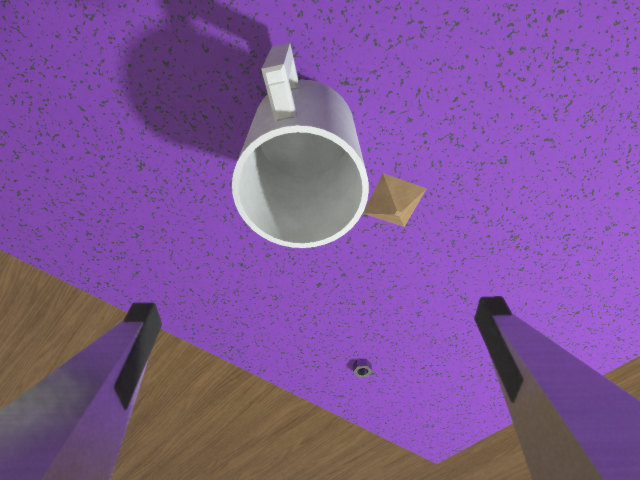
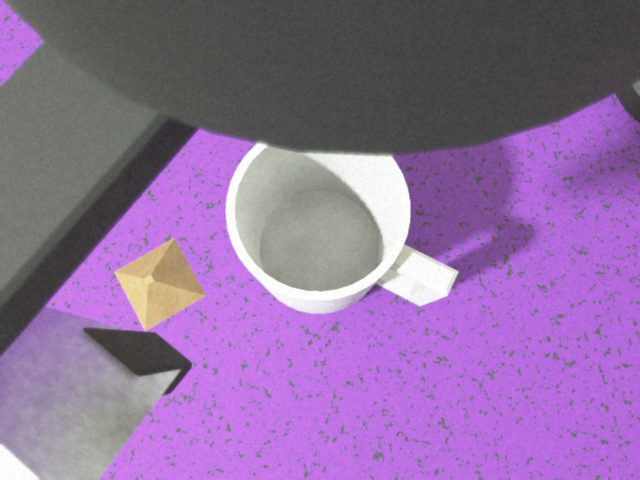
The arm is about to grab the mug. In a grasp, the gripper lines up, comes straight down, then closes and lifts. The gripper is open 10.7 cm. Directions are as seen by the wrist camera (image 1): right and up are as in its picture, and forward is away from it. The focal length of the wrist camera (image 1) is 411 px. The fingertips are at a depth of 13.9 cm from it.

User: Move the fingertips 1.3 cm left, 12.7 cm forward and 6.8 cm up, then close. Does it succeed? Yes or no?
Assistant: Yes

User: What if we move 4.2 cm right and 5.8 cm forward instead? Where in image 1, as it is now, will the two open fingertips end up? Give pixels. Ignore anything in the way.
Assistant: (294, 291) and (517, 288)

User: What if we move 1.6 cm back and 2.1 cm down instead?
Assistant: (137, 393) and (497, 387)

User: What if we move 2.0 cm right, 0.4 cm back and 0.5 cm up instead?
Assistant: (214, 299) and (541, 294)

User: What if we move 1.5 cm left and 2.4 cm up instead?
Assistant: (115, 242) and (432, 237)

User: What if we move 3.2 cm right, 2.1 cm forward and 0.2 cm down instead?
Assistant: (263, 308) and (538, 304)

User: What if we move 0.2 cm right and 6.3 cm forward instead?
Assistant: (213, 290) and (431, 286)

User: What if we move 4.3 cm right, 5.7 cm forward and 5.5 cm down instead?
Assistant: (297, 407) and (522, 403)
